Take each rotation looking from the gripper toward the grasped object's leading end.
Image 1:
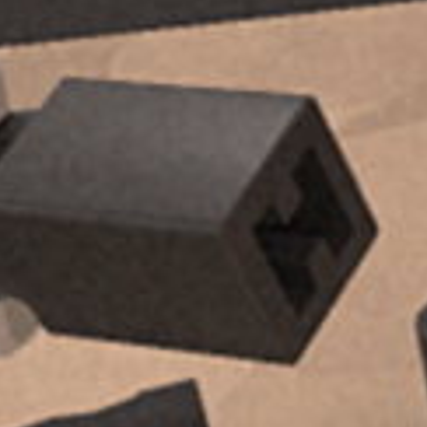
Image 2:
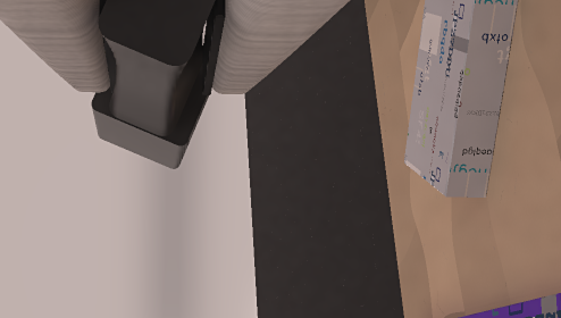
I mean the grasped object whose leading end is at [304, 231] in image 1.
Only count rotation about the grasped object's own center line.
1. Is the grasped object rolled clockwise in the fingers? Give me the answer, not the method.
Yes
